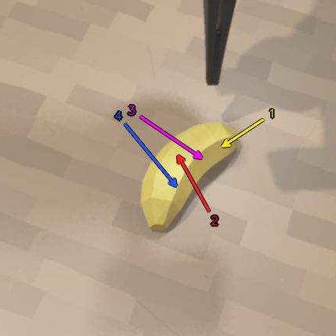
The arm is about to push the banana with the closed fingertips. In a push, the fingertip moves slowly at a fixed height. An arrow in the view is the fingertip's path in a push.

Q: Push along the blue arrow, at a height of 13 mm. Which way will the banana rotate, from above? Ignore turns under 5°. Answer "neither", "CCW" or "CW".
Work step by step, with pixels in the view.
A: The push goes from (125, 124) to (175, 185).
In the view, it goes mostly down.
The center of mass is at (185, 165).
The push's line passes left of the center of mass.
Pushing down, left of the center of mass, turns it counterclockwise.
Answer: CCW
